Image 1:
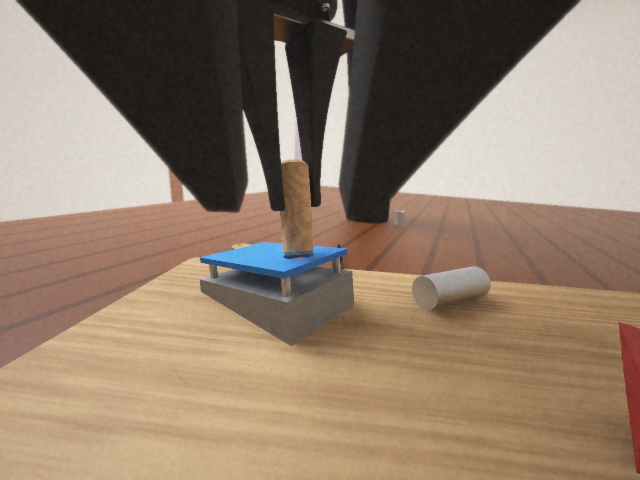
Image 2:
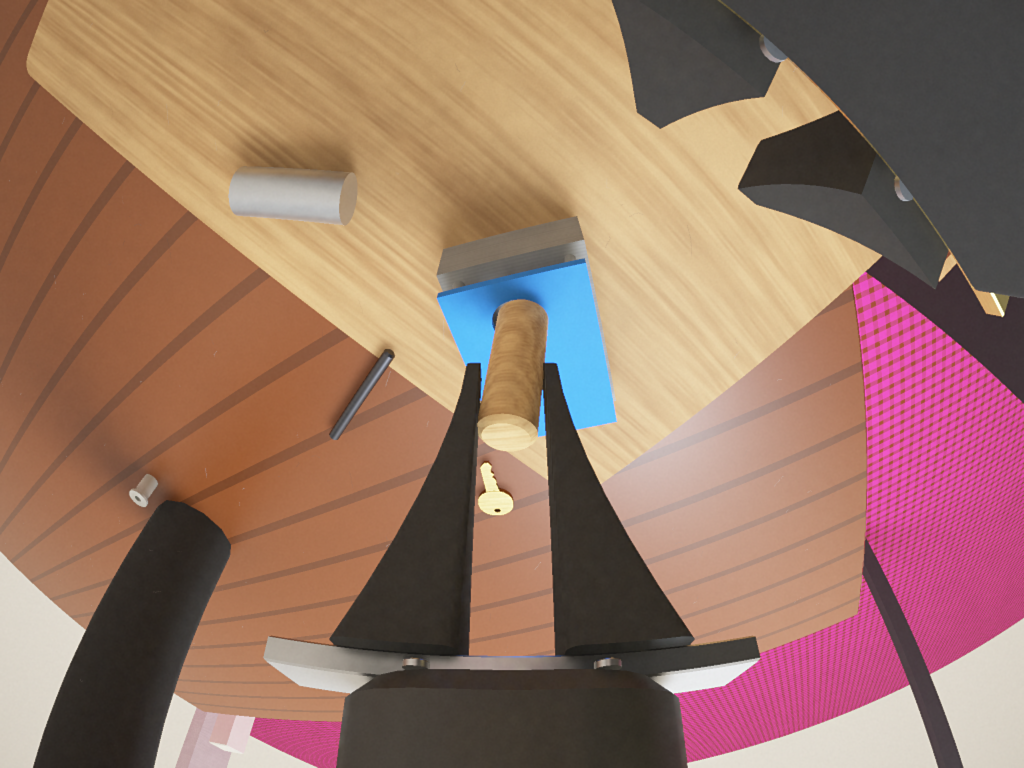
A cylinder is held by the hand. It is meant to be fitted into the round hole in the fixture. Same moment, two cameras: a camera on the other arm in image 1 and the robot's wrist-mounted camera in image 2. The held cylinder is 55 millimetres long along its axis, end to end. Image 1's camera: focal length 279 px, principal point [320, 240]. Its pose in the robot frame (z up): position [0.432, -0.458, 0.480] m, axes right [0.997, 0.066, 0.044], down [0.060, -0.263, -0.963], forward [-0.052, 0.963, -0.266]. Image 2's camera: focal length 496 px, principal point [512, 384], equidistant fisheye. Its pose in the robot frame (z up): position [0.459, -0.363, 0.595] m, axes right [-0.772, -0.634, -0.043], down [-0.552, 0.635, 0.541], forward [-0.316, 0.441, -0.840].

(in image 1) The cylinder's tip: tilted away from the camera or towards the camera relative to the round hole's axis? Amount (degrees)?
10° towards

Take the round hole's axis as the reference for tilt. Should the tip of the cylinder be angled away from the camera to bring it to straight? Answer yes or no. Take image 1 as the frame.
yes

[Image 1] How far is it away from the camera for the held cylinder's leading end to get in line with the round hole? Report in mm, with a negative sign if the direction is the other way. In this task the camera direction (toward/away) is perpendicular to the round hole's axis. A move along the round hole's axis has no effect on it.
+4.4

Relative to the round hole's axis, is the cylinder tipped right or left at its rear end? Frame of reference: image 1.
right

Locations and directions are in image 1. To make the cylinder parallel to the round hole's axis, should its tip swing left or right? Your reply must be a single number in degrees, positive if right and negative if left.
+2

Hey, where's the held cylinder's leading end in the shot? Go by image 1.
[298, 254]

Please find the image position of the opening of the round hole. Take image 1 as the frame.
[299, 255]

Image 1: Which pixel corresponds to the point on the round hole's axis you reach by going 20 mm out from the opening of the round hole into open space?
[295, 223]

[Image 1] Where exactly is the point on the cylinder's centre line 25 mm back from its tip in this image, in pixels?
[295, 213]

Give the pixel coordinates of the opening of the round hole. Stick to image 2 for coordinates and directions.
[517, 321]

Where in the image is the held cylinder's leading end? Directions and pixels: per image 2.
[523, 315]

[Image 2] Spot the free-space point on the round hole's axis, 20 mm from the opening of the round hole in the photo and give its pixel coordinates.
[517, 354]

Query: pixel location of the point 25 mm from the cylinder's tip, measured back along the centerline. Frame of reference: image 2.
[516, 364]

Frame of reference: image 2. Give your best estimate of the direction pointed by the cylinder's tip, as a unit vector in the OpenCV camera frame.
[0.11, -0.76, 0.64]

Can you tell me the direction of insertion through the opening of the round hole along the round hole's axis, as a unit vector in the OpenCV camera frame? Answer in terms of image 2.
[0.00, -0.67, 0.75]

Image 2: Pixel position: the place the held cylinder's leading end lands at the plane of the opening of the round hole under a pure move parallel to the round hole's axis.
[523, 313]

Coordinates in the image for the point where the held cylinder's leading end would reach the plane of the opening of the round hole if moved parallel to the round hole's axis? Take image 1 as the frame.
[298, 256]

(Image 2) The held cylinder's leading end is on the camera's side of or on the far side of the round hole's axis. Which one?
camera's side

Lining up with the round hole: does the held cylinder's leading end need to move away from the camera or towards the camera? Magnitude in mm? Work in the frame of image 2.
3.7 mm away
